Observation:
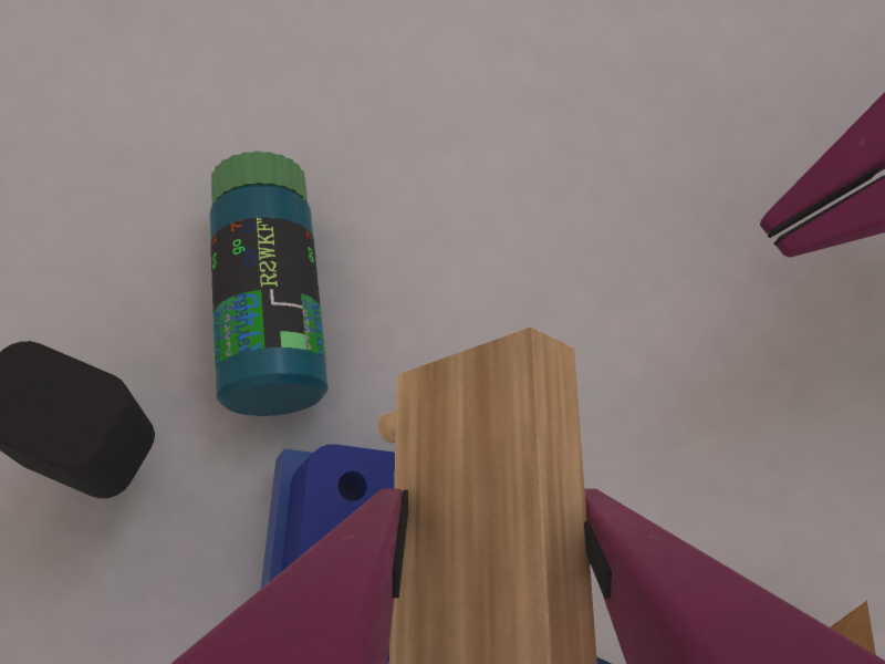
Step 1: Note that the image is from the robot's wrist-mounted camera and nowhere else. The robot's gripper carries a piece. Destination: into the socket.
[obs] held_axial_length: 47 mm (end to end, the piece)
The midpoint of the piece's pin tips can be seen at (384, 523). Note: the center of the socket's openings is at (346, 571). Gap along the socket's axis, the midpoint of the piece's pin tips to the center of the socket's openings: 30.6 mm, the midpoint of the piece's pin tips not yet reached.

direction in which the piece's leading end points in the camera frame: [-0.72, 0.28, 0.63]
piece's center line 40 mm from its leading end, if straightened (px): (457, 484)
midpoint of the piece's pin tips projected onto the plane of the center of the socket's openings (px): (346, 543)
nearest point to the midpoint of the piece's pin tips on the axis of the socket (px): (385, 555)
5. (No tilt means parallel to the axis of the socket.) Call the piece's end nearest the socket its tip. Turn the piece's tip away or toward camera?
away
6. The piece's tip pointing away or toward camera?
toward
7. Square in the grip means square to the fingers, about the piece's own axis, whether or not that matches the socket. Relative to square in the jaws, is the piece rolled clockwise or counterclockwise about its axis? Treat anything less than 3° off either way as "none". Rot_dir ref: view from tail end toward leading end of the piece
none
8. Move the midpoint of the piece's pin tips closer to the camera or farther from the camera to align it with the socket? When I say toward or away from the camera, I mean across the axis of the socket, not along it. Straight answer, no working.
closer
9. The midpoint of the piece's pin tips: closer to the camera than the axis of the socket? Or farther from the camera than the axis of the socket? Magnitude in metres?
farther, 0.0027 m
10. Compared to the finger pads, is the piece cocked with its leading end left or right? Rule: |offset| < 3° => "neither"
left
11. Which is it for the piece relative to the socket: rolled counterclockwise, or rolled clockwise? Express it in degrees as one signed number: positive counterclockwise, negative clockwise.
1.5
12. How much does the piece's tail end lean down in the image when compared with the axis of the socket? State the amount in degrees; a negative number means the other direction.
10.9
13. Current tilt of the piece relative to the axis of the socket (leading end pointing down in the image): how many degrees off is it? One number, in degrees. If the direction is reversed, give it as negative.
-10.9
